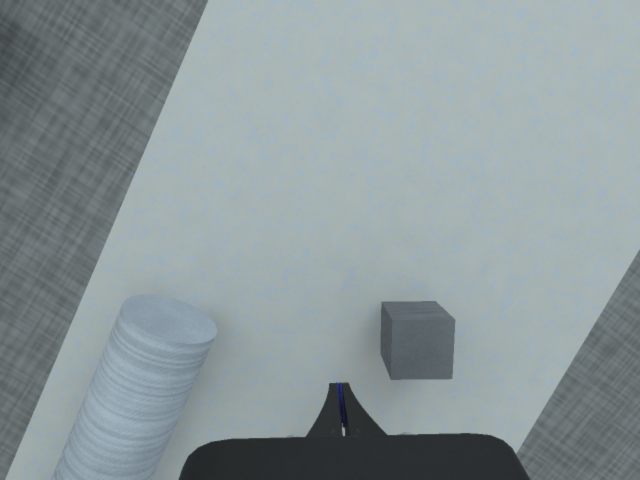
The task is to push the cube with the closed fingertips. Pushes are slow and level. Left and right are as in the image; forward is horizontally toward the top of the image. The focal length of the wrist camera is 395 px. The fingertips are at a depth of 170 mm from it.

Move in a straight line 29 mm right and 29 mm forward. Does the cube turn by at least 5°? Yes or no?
Yes
